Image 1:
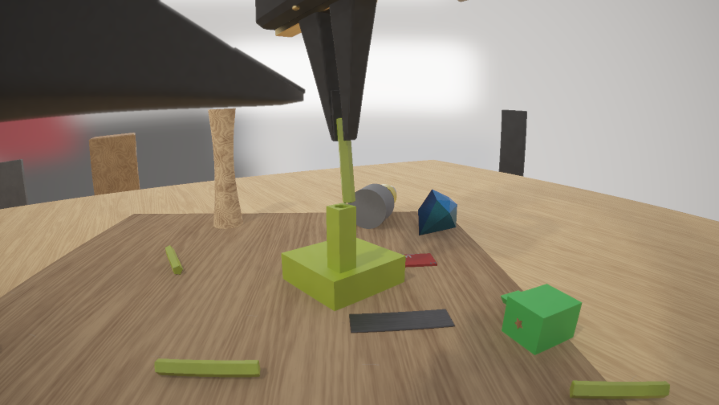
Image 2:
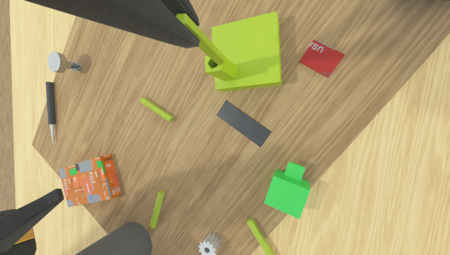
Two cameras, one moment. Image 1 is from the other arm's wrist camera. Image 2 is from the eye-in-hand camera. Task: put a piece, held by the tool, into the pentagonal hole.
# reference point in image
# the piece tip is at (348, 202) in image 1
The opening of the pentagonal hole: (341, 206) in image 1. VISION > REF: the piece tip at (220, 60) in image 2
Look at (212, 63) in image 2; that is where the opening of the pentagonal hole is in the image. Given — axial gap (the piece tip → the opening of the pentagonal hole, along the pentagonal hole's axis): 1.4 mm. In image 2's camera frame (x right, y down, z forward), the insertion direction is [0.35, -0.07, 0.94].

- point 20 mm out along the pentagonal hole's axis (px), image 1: (340, 175)
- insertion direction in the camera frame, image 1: [0.00, 0.97, 0.24]
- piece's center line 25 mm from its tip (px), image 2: (205, 45)
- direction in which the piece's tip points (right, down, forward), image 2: [0.35, 0.04, 0.94]
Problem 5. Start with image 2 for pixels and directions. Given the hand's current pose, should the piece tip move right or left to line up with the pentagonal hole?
left
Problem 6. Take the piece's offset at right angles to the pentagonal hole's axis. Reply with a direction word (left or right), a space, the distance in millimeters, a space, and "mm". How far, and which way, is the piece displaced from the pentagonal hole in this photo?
right 7.0 mm
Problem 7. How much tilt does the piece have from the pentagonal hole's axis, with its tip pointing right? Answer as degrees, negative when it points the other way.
0
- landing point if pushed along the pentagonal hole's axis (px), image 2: (220, 60)
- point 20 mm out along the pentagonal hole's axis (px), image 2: (201, 55)
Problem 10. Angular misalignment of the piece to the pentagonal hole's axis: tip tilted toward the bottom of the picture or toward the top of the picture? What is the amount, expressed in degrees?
down, 6°
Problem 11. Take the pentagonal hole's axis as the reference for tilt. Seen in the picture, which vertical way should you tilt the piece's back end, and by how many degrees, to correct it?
Down, 6°
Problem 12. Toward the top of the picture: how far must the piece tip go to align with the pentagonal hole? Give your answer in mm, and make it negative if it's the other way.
-1.2
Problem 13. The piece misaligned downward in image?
No
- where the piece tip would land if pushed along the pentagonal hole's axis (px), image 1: (348, 204)
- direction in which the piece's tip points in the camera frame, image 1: [0.07, 0.98, 0.16]
